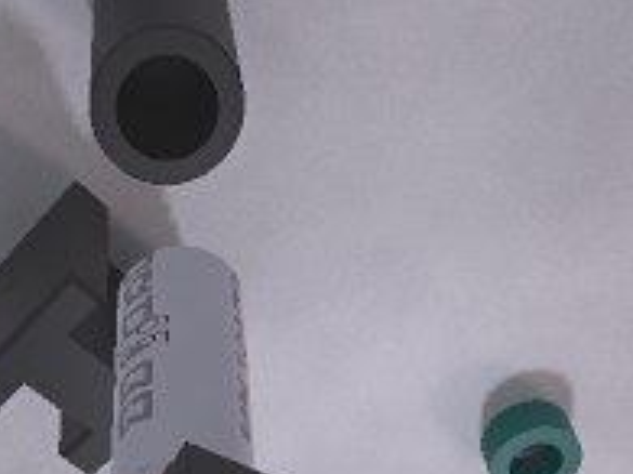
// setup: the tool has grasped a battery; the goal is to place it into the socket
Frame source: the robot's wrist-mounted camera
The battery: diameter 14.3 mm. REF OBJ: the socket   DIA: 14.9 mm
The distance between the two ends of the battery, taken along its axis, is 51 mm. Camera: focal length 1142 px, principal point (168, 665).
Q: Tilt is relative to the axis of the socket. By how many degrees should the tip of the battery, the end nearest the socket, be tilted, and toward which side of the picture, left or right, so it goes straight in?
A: 2° to the left

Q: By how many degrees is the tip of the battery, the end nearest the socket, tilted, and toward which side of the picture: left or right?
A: 2° to the right

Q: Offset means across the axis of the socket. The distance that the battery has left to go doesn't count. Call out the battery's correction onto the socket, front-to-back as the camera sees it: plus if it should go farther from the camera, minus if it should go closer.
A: -1 mm

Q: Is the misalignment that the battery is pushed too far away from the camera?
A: Yes

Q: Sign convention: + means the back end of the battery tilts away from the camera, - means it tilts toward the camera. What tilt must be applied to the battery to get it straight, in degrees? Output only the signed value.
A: -3

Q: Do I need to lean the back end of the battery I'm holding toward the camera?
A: Yes.

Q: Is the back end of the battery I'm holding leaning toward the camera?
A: No.
